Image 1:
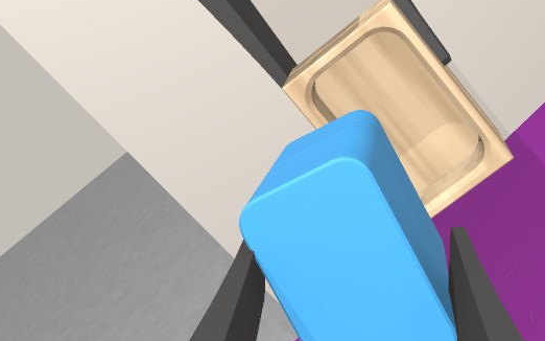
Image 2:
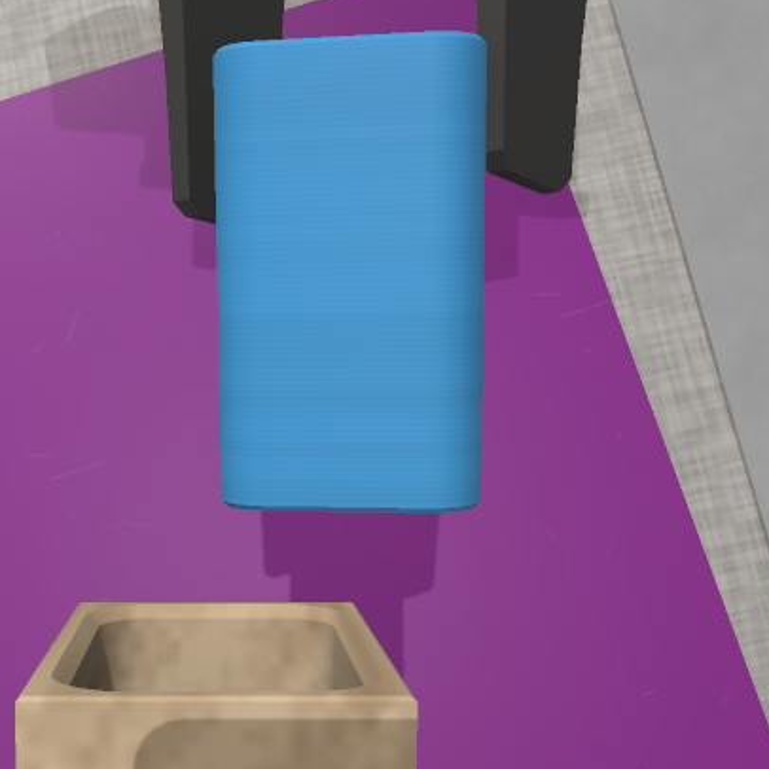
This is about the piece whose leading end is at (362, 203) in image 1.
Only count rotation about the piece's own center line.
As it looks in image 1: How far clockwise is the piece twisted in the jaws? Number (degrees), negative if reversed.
-28
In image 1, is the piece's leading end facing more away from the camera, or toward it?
Away
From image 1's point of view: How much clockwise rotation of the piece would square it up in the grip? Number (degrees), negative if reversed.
28
